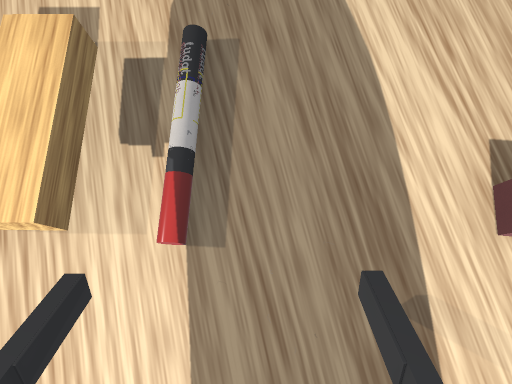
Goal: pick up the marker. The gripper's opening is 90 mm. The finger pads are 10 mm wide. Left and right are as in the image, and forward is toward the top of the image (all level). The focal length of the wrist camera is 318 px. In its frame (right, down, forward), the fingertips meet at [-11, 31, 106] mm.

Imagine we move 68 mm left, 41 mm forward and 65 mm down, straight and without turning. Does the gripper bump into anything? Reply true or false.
true

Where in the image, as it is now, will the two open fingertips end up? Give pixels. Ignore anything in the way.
[39, 207] and [197, 205]

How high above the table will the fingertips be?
13 mm
